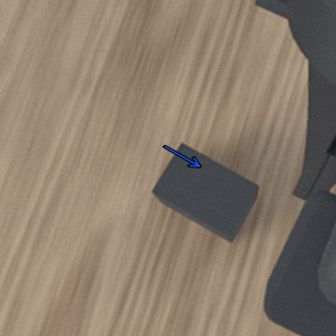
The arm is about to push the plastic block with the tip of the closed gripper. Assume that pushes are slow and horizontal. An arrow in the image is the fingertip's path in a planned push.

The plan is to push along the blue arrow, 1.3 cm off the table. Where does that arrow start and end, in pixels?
From (164, 146) to (199, 166)

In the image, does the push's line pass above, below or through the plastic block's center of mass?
Above it

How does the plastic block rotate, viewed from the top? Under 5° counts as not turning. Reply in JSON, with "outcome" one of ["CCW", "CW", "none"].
{"outcome": "CW"}
